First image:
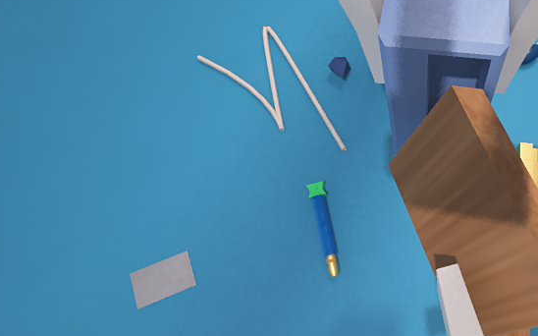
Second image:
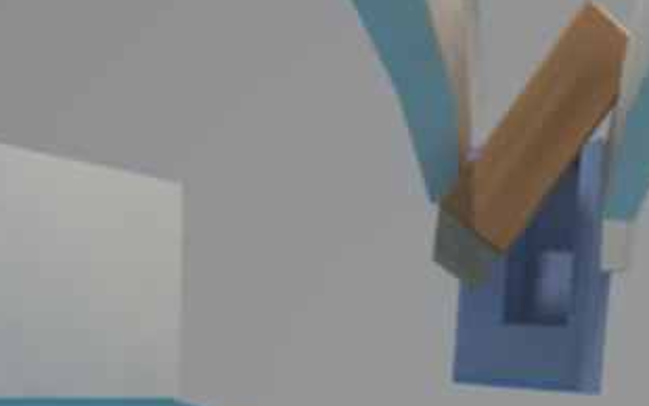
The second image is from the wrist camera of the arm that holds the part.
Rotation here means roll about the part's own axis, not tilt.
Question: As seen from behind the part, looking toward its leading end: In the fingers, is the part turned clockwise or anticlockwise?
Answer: clockwise
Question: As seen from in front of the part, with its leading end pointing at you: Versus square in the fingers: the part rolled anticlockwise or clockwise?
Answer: anticlockwise
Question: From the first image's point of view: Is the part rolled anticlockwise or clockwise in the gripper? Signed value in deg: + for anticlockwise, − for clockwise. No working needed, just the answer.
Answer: -32
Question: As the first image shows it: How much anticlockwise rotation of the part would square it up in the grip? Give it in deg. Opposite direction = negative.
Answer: 32
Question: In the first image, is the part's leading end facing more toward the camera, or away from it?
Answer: away
